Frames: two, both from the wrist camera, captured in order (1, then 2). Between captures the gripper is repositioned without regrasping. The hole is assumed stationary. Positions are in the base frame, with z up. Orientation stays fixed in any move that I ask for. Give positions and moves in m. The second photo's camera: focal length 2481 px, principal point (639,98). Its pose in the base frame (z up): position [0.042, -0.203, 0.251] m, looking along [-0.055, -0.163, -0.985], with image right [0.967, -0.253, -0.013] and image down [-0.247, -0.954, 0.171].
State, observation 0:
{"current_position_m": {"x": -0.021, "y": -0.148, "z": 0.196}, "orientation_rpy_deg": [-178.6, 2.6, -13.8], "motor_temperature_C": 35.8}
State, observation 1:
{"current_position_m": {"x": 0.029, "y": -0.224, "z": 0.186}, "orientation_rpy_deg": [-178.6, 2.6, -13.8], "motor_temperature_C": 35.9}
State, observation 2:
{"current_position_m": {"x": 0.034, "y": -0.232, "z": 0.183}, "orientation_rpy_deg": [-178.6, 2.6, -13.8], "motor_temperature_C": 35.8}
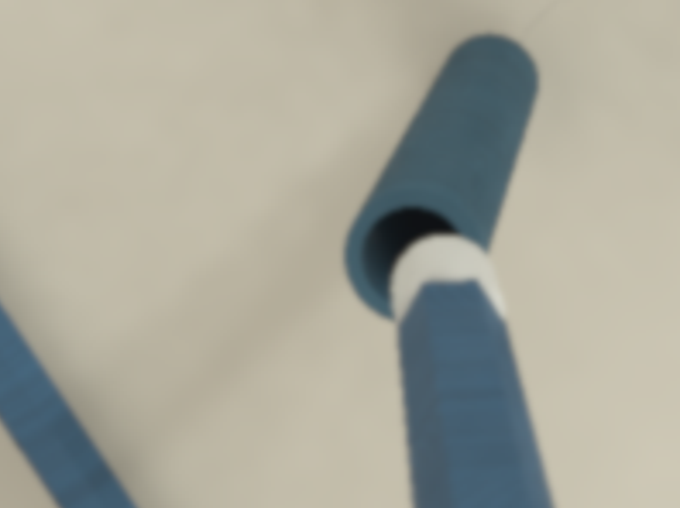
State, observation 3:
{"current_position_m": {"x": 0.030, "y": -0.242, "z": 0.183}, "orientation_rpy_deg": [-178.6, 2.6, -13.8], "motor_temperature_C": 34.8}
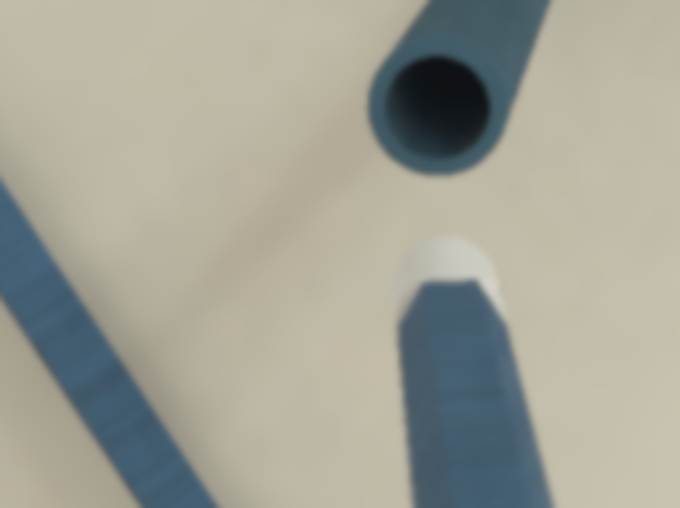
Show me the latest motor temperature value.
34.8 C
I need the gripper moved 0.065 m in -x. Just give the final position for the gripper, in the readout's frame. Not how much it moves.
{"x": -0.035, "y": -0.242, "z": 0.183}
